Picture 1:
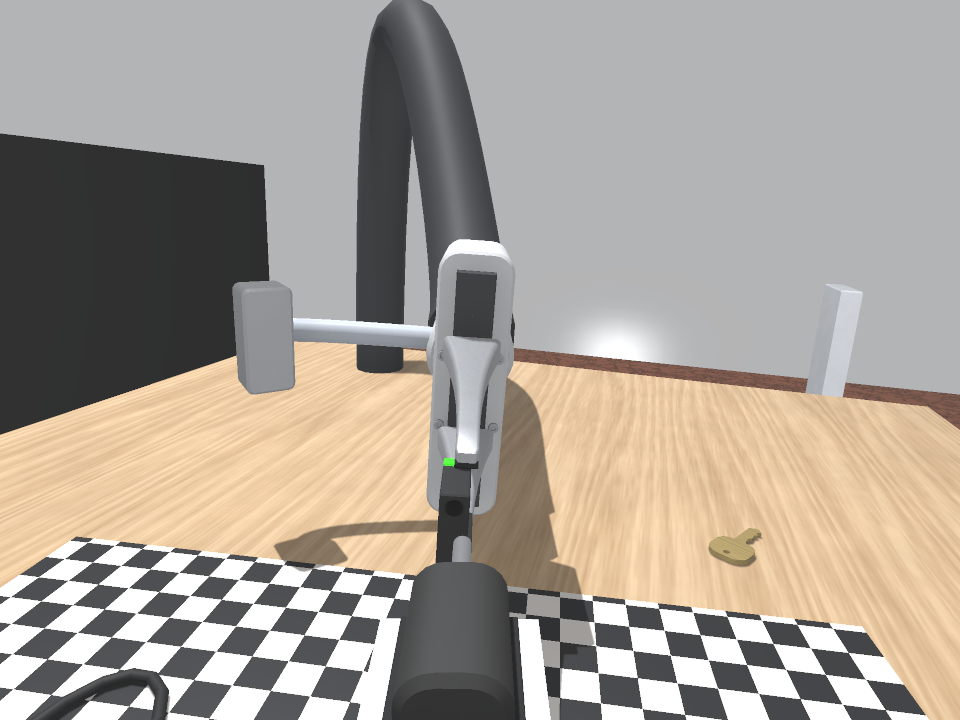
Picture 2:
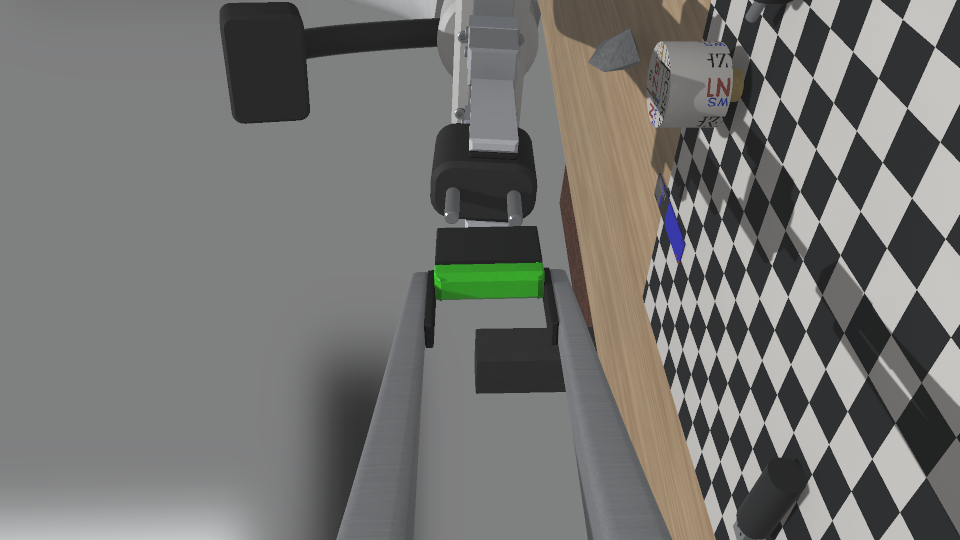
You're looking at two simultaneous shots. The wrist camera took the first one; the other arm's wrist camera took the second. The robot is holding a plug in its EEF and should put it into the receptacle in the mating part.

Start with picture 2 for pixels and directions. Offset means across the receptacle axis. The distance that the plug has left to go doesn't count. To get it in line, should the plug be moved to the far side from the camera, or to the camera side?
To the camera side, 3.3 mm.

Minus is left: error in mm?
-0.8 mm

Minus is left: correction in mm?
0.8 mm
